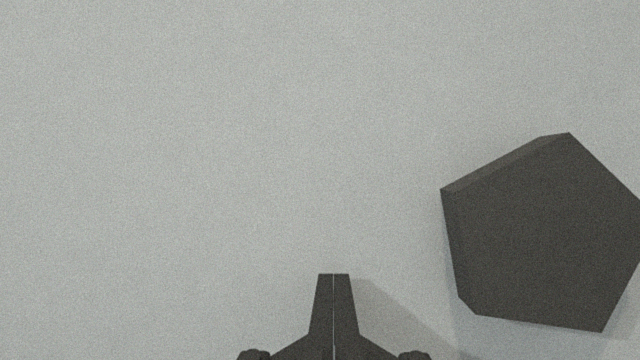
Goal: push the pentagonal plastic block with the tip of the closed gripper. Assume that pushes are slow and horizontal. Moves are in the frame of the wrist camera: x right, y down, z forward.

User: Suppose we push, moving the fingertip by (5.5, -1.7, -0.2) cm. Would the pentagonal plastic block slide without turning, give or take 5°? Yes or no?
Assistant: Yes

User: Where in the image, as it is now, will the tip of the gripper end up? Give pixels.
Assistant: (498, 240)
